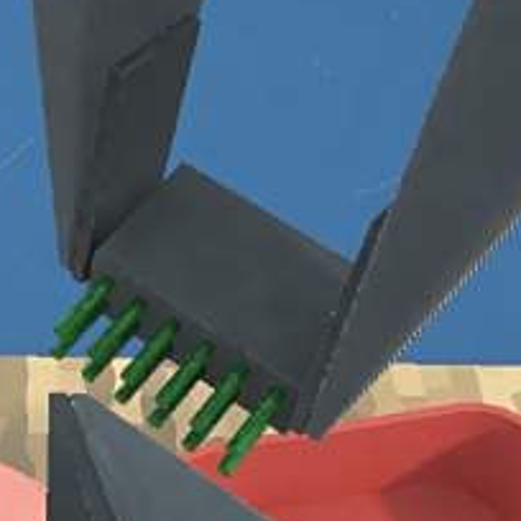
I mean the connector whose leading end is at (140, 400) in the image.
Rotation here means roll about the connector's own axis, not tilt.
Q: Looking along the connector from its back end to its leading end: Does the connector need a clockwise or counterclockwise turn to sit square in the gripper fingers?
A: clockwise
